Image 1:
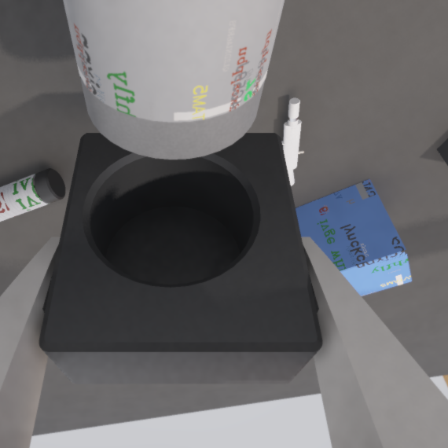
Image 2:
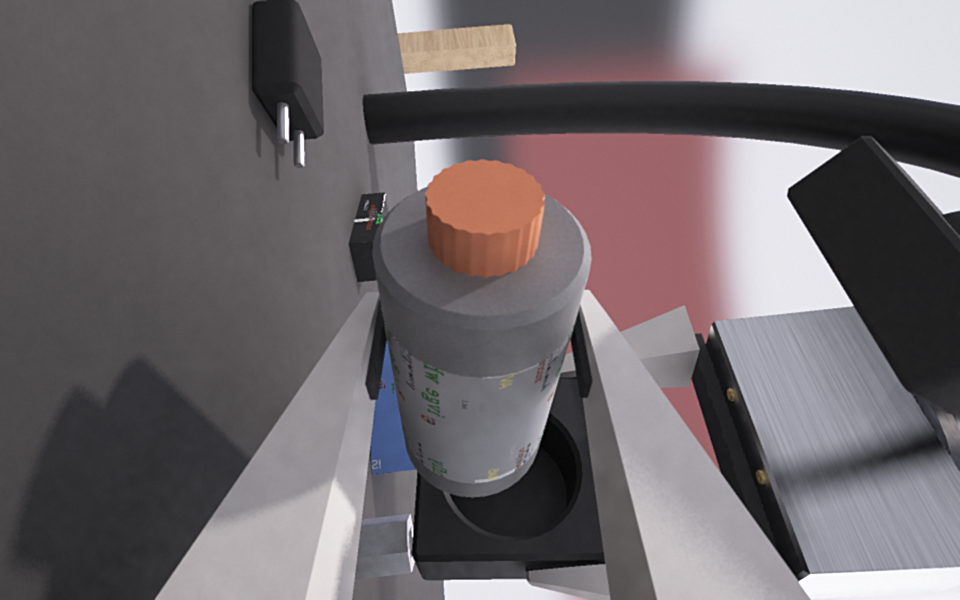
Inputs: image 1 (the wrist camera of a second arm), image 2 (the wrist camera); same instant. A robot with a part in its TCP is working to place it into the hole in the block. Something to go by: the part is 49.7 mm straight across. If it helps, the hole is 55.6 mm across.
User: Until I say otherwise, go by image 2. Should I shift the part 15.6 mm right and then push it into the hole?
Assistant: Not yet. Swing the part's back end 2.2° left, pivoting on its leading end. Then make that move, and guide it straight in.
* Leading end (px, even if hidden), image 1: (172, 100)
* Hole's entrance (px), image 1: (171, 207)
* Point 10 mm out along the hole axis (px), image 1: (170, 188)
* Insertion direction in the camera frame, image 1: [0.00, 0.56, 0.83]
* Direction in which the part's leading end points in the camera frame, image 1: [-0.03, 0.53, 0.85]
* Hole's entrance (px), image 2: (510, 464)
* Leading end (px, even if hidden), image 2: (472, 431)
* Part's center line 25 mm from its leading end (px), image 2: (474, 397)
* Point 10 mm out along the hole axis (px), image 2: (511, 454)
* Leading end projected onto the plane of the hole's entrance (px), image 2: (473, 462)
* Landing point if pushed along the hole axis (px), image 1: (174, 173)
